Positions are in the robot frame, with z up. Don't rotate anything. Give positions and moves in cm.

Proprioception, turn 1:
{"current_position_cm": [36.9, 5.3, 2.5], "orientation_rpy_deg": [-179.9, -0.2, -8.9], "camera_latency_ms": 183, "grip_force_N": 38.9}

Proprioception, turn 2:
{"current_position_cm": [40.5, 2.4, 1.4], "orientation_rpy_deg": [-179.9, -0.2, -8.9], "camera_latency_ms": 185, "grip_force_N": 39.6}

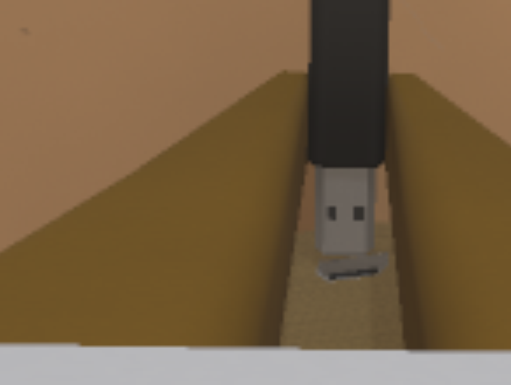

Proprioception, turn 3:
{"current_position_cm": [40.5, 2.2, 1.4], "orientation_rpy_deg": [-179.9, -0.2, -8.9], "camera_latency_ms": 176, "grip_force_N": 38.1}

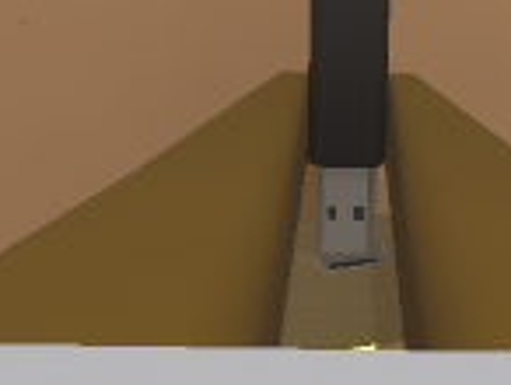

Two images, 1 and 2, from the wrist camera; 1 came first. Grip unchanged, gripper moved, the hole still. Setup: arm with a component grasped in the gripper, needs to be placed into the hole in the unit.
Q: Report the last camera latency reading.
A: 176 ms
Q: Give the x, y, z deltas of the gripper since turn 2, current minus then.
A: [0.0, -0.2, 0.0]
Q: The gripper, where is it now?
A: [40.5, 2.2, 1.4]
